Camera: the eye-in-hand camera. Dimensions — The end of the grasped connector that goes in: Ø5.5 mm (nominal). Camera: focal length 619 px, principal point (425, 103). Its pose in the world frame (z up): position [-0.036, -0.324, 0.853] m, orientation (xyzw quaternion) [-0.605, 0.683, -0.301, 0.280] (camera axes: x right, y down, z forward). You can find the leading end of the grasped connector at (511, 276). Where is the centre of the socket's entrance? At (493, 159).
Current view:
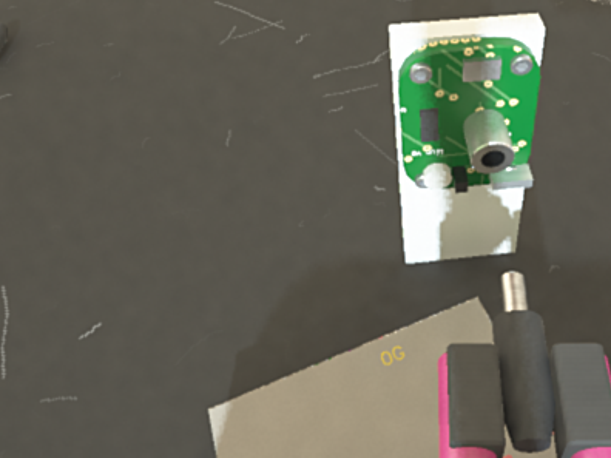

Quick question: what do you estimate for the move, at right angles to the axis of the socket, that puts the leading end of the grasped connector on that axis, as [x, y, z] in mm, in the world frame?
[0.0, -0.5, 9.7]
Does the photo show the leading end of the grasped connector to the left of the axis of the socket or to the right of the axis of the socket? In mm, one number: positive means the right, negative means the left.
-2.6
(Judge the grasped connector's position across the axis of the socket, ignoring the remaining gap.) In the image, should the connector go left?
No
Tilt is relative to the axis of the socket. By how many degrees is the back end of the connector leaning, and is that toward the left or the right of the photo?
6.3°, toward the left.
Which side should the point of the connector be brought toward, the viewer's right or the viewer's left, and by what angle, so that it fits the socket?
The viewer's left, 6.3°
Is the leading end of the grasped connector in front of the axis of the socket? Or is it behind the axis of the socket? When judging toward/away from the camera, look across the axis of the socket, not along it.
Behind
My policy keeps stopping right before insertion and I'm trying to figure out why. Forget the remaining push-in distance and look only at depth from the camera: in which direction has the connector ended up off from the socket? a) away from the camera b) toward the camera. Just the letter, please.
a
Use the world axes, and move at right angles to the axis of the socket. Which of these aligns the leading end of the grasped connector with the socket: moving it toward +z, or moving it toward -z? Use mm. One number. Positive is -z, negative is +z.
-9.7
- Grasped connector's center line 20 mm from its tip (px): (522, 365)
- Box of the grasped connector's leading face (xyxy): [502, 271, 520, 281]
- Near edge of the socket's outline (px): (491, 150)
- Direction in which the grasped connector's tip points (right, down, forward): [0.00, -0.66, 0.75]
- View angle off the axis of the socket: 48.2°
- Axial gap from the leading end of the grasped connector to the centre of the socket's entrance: 26.4 mm
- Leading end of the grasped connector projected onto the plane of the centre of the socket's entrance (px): (488, 185)
